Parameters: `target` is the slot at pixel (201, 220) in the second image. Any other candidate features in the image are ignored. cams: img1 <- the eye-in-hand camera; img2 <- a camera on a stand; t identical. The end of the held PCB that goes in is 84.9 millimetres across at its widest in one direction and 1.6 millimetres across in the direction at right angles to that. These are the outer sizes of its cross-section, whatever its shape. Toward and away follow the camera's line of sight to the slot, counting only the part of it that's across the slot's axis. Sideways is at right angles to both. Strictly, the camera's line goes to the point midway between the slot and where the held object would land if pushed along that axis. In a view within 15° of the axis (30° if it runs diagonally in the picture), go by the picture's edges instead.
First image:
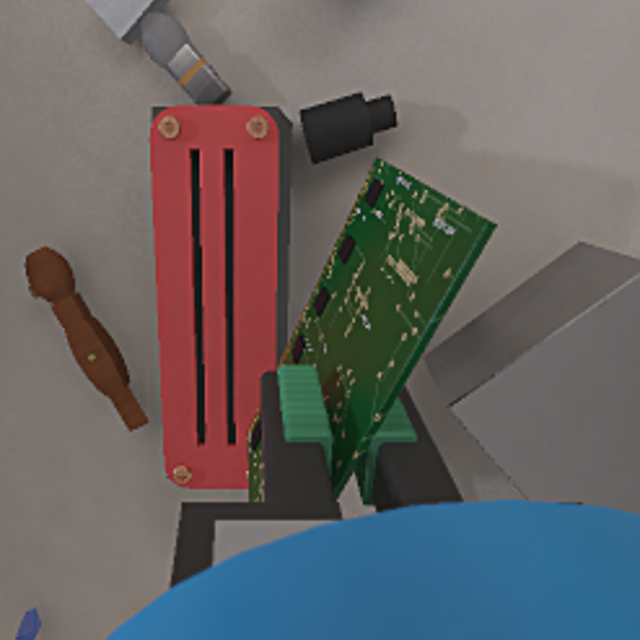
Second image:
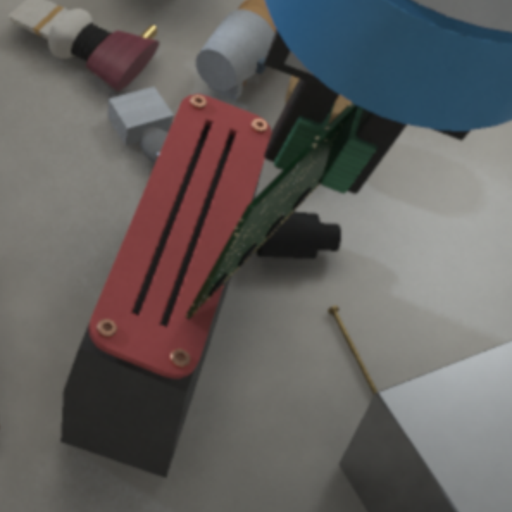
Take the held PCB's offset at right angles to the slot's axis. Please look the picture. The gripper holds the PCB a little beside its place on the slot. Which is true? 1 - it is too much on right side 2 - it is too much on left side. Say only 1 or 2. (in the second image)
1
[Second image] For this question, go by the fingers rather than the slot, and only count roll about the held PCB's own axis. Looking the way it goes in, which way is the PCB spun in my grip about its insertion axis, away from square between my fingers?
Clockwise
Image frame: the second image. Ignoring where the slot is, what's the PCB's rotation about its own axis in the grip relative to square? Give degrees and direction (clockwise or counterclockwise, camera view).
22° clockwise
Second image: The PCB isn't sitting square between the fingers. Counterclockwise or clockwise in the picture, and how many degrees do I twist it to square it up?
Counterclockwise, 22°
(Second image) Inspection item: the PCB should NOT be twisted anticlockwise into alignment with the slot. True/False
False
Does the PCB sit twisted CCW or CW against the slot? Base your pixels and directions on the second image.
It sits twisted 22° CW.
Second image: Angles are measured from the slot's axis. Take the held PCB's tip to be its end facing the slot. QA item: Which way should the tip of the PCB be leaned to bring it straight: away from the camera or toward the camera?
The tip should be leaned 8° toward the camera.
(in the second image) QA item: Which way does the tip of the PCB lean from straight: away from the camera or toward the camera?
The tip leans 8° away from the camera.
